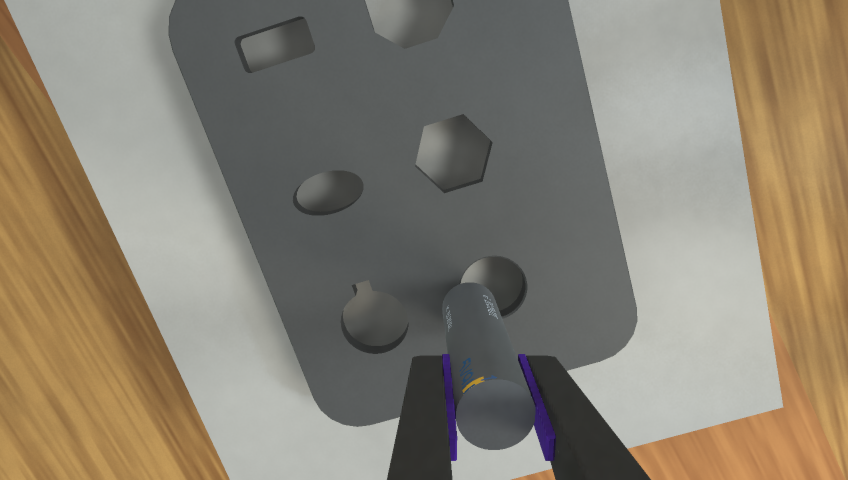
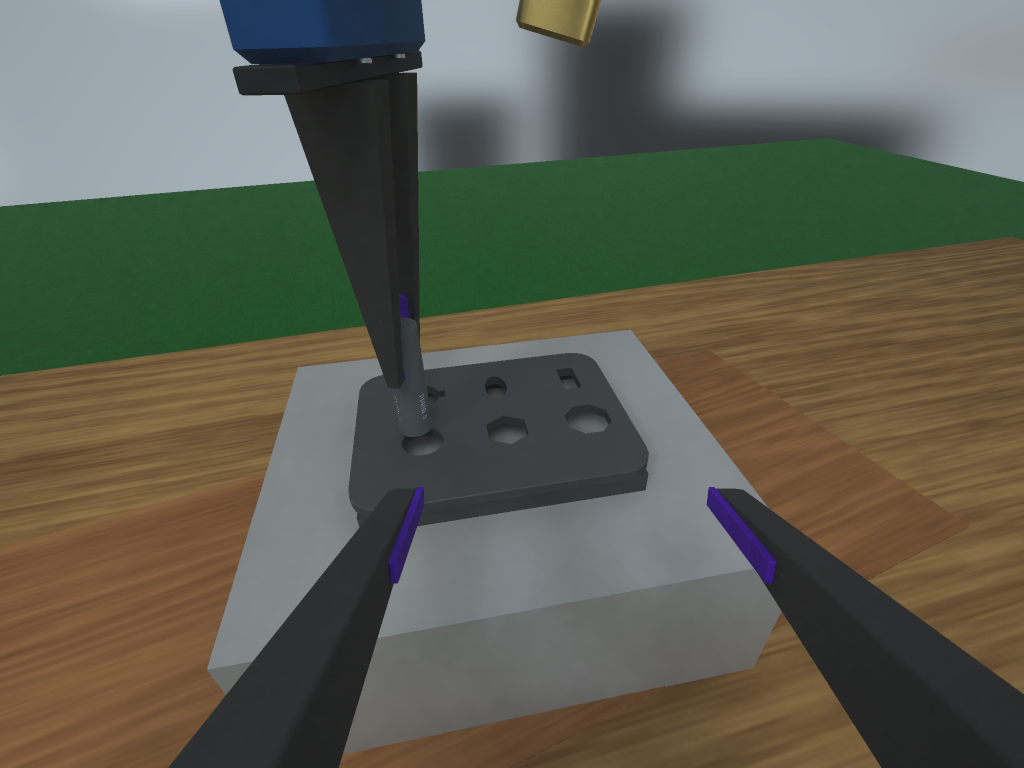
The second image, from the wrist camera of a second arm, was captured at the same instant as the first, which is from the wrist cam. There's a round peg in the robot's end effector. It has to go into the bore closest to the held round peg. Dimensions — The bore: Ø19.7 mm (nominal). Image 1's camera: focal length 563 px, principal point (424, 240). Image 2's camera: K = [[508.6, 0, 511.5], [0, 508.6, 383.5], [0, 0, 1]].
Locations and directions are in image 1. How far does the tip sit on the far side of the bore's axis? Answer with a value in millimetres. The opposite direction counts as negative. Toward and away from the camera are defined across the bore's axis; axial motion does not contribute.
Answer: 2.7

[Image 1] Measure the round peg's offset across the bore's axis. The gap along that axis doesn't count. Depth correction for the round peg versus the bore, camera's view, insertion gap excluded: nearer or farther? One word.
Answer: nearer

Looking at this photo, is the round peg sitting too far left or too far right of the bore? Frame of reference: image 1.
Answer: It's sitting too far left.

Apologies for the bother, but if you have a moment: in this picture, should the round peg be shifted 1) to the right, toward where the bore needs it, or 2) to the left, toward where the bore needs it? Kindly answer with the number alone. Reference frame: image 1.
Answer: 1

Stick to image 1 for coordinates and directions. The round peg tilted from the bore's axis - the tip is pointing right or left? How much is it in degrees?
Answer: 0 degrees
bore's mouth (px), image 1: (493, 288)
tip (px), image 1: (469, 307)
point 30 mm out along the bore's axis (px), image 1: (508, 330)
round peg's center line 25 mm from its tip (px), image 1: (478, 345)
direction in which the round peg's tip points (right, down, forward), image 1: [-0.02, -0.26, 0.96]
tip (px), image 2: (416, 426)
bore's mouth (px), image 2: (422, 440)
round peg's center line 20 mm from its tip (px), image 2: (410, 394)
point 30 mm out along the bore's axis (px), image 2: (414, 391)
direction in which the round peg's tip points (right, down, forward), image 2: [0.02, 0.81, 0.58]
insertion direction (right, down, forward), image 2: [0.02, 0.82, 0.57]
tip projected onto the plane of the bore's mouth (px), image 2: (416, 430)
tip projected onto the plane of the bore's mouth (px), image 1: (468, 304)
